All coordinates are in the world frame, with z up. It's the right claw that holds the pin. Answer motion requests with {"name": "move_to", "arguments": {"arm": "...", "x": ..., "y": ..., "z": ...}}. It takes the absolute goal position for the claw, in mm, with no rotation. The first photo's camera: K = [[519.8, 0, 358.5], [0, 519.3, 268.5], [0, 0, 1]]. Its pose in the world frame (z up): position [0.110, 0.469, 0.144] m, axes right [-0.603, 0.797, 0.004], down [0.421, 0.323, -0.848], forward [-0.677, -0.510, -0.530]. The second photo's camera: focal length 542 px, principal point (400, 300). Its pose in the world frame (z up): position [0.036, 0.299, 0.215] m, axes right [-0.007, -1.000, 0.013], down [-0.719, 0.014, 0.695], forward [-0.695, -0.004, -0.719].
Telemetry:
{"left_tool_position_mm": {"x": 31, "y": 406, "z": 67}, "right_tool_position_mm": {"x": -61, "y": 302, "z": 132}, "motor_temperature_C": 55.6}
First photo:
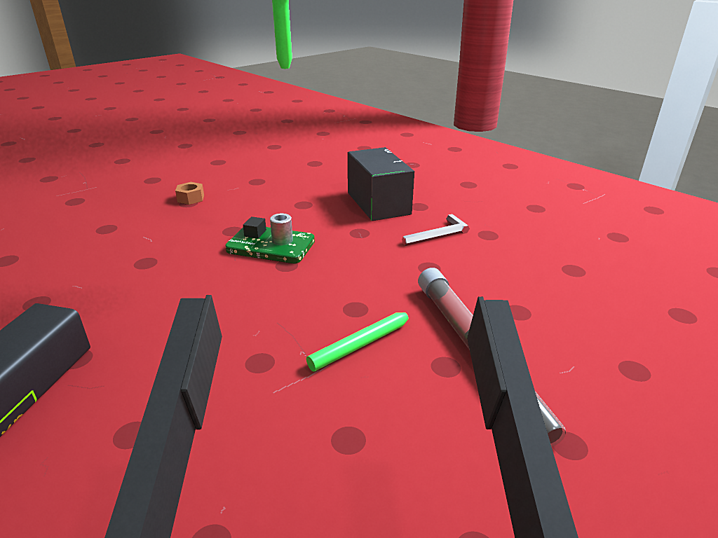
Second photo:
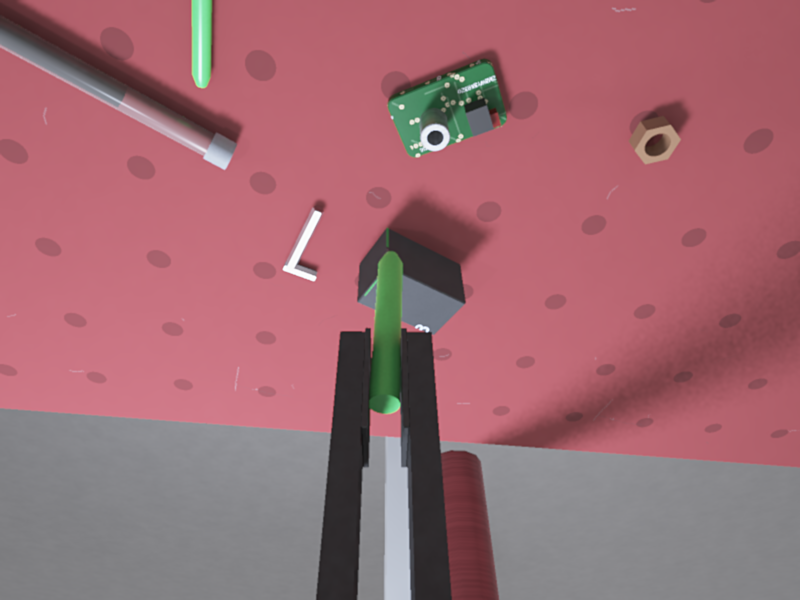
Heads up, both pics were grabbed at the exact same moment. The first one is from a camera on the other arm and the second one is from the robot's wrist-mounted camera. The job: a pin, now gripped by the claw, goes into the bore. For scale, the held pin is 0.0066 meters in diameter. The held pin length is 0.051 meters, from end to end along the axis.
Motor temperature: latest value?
55.6 C
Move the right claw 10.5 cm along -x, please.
{"name": "move_to", "arguments": {"arm": "right", "x": -166, "y": 302, "z": 132}}
